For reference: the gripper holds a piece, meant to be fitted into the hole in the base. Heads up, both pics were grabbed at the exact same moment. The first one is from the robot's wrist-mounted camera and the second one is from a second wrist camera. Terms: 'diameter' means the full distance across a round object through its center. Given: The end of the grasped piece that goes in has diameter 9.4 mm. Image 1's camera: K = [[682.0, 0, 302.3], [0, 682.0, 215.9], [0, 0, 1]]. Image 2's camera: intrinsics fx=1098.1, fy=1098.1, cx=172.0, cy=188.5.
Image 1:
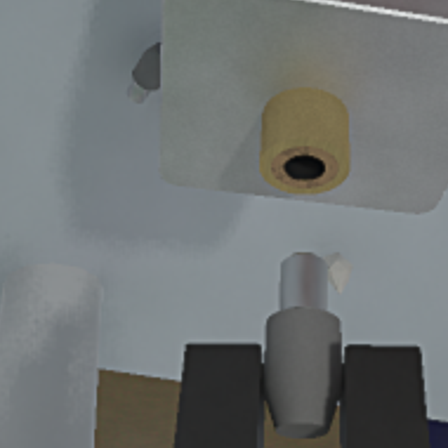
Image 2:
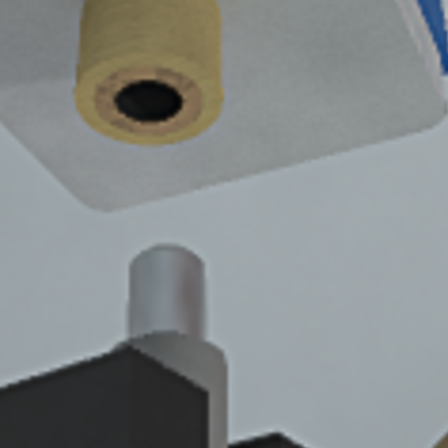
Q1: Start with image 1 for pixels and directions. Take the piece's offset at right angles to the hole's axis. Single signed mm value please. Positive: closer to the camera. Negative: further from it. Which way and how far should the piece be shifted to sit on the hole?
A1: -3.6

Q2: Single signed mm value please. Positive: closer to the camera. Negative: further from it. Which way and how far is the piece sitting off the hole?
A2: 3.6
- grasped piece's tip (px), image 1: [304, 260]
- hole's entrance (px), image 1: [304, 168]
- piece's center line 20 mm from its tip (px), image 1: [303, 354]
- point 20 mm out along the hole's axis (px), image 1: [303, 243]
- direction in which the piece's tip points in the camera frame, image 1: [0.01, -0.83, 0.56]
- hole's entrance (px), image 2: [148, 101]
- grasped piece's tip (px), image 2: [167, 257]
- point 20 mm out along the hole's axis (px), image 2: [145, 223]
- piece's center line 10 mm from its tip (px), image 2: [166, 330]
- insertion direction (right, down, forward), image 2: [0.01, -0.83, 0.56]
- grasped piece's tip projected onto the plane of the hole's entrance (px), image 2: [170, 92]
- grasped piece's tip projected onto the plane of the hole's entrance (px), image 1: [305, 157]

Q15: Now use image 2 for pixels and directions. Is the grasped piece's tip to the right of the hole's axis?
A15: yes

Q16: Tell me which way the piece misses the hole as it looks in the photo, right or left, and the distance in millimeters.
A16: Right, 3.0 millimeters
